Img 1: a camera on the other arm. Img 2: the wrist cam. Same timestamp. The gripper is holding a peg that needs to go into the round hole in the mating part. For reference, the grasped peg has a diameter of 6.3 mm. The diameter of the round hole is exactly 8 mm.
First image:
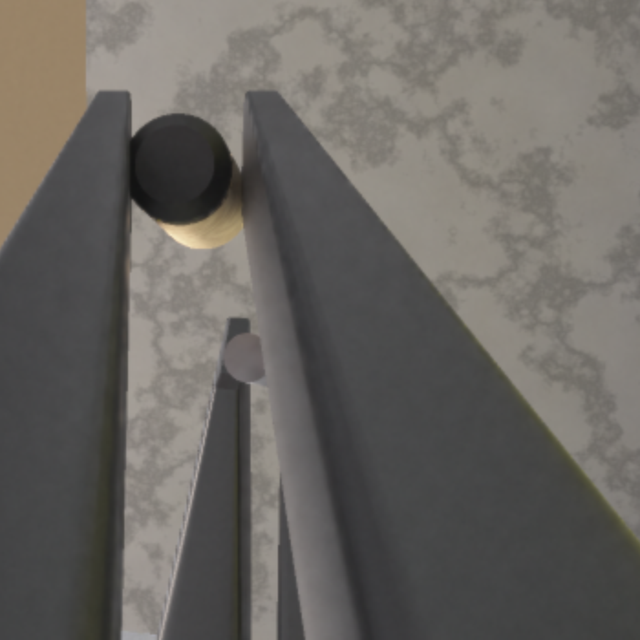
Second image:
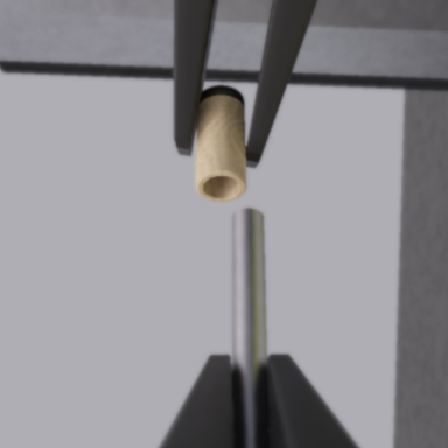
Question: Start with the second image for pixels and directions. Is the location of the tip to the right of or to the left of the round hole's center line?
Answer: Right

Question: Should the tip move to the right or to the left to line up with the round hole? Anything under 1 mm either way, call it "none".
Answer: Left

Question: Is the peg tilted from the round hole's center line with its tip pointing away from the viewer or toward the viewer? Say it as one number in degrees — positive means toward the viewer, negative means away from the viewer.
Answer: 0

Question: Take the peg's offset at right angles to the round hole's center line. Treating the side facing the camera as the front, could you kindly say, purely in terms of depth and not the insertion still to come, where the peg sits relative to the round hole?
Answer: In front of it
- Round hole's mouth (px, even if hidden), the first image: [204, 202]
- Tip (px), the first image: [247, 357]
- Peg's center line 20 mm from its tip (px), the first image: [257, 362]
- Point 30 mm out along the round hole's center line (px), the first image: [228, 233]
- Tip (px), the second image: [247, 217]
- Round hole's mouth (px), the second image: [221, 188]
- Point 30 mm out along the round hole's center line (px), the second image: [222, 306]
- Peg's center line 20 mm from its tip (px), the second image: [248, 308]
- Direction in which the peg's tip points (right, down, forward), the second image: [0.00, -0.89, 0.46]
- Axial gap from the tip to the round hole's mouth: 20.4 mm
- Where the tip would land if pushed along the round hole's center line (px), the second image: [245, 135]
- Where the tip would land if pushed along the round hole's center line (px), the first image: [233, 351]

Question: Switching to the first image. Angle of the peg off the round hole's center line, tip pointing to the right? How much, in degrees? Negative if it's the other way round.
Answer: 1
